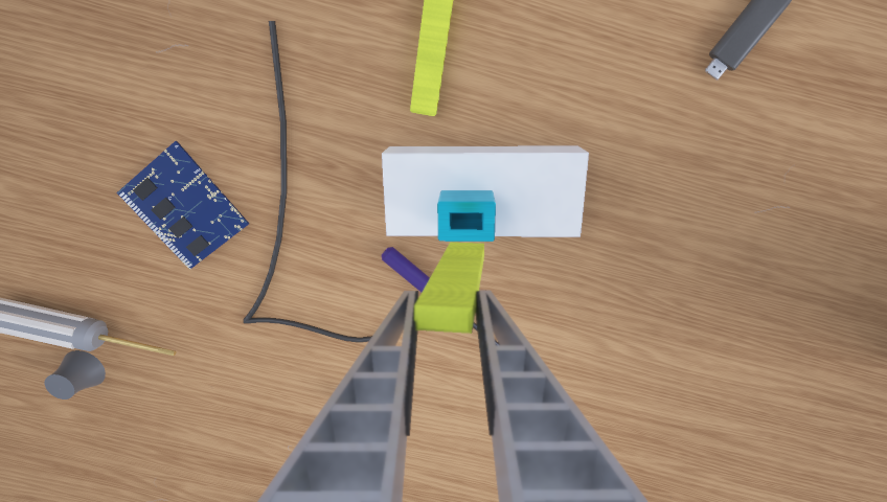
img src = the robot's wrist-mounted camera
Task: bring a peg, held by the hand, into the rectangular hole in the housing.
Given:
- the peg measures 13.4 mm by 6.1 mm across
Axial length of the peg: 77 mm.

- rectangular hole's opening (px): (466, 221)
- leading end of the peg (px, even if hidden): (467, 249)
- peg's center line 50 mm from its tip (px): (454, 286)
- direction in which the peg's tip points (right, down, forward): [0.12, -0.21, 0.97]
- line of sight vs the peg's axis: 13°
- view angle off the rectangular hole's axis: 17°
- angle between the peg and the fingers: 16°
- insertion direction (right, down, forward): [0.05, -0.35, 0.93]
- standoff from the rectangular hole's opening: 3.5 cm
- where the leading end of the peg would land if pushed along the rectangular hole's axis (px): (467, 223)
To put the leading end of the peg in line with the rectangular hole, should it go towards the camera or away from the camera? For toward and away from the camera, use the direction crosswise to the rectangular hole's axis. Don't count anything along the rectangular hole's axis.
towards
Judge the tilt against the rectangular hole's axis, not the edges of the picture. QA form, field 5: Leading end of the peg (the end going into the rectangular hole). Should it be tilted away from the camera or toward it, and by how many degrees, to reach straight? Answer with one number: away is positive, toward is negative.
-8°
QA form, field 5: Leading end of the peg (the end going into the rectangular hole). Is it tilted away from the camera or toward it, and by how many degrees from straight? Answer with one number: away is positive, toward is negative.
8°
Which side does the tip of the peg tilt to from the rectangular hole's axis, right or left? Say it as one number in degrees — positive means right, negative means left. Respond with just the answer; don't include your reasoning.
4
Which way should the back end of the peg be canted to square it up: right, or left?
It should be canted right.
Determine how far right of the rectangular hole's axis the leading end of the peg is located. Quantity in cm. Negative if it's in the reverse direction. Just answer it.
0.1
